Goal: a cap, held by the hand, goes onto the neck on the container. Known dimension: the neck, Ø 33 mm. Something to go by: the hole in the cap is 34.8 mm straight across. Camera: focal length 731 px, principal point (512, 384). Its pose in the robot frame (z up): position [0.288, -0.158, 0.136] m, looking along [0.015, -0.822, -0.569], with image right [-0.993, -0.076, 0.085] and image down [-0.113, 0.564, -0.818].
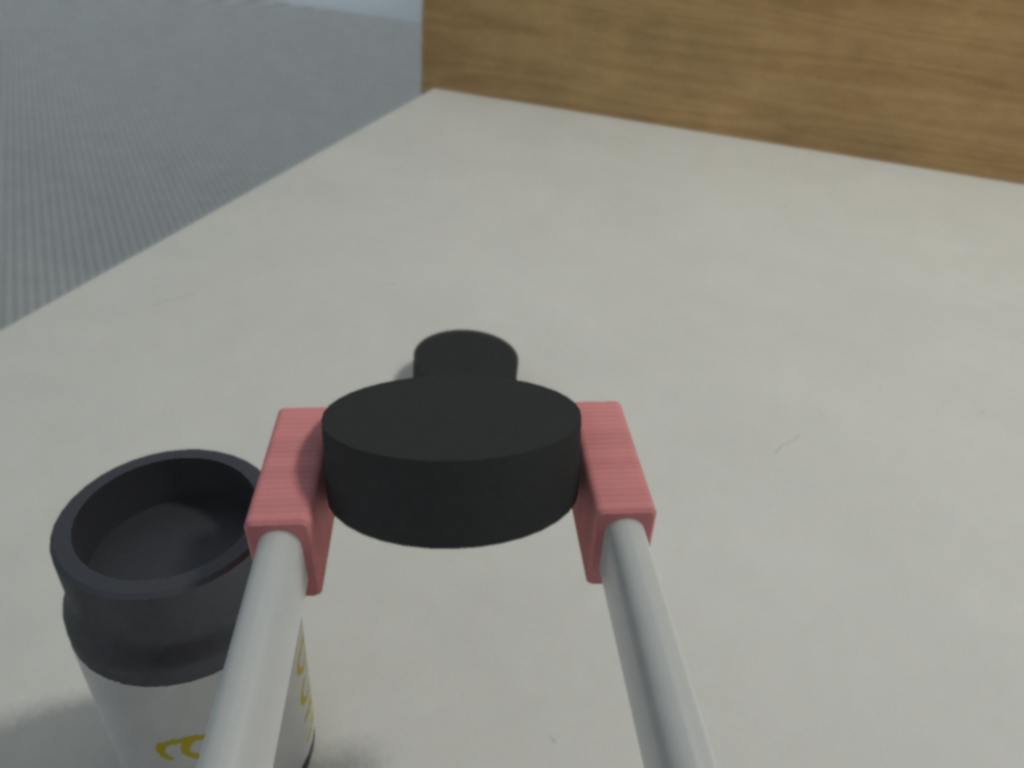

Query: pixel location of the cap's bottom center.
(454, 487)

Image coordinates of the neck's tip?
(167, 513)

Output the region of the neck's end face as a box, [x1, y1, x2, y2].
[54, 449, 270, 593]

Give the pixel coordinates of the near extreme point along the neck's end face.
(158, 591)

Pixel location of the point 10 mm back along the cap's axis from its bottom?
(453, 426)

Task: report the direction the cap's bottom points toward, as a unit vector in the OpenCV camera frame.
[-0.01, 0.96, 0.29]

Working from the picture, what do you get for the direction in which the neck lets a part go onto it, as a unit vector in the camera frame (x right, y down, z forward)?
[-0.08, 0.82, 0.57]

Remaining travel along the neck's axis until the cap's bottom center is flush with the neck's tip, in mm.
9.6 mm

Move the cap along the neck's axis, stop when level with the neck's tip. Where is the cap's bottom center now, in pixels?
(451, 530)

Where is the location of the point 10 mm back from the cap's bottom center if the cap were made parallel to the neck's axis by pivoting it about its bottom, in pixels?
(456, 437)

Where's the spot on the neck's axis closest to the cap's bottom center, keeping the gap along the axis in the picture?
(155, 468)

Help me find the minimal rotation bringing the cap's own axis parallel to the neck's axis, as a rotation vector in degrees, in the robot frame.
[-18, -5, 0]

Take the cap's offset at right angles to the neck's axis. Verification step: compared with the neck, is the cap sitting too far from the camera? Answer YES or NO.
NO

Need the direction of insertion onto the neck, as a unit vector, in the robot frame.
[0.00, 0.00, -1.00]

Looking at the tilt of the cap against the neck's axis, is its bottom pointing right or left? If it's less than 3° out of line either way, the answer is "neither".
neither

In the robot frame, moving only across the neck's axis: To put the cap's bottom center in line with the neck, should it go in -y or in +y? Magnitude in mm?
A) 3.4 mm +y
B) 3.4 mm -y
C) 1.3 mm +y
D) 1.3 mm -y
A

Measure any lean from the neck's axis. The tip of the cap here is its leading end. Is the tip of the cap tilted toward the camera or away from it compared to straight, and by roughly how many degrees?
Toward the camera, 18.3°

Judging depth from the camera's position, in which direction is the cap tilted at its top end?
Away from the camera's position
